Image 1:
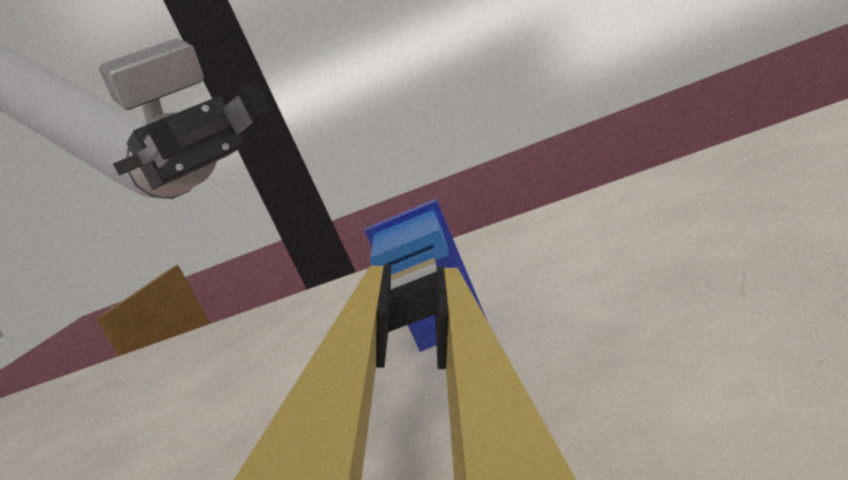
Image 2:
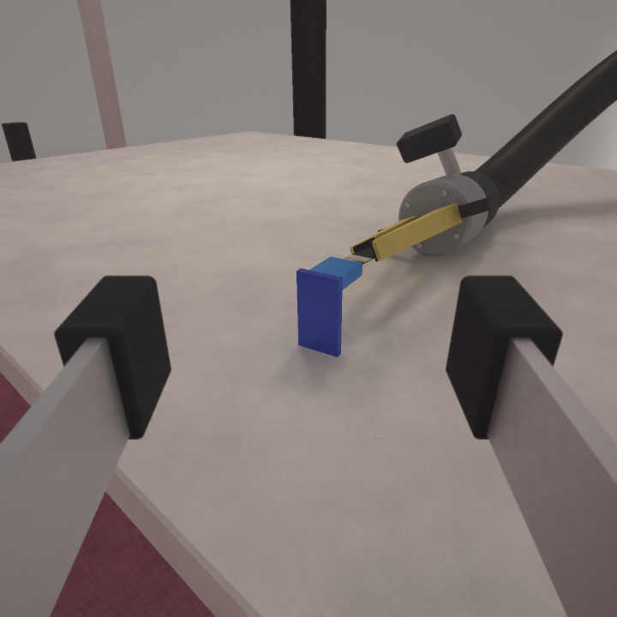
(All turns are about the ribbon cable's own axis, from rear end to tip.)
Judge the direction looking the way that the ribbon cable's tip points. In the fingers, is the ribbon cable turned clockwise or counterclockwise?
Counterclockwise
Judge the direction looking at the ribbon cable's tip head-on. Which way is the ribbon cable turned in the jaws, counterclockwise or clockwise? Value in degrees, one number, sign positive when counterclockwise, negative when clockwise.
-24.3
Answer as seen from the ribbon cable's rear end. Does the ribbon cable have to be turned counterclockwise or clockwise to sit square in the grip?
Clockwise
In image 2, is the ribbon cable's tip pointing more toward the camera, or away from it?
Toward
